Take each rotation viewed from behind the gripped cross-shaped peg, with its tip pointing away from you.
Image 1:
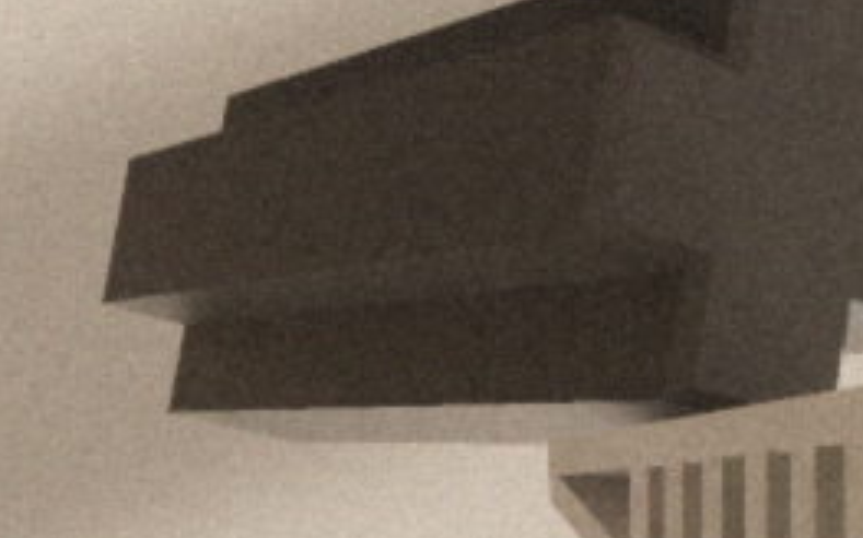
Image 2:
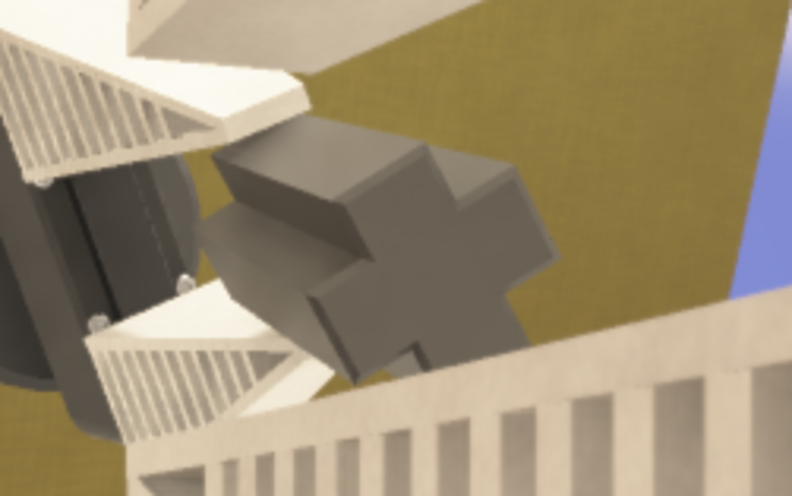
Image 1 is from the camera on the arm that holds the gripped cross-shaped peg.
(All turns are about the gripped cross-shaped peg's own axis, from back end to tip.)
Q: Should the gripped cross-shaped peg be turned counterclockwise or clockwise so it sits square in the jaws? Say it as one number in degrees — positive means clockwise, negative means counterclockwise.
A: -10
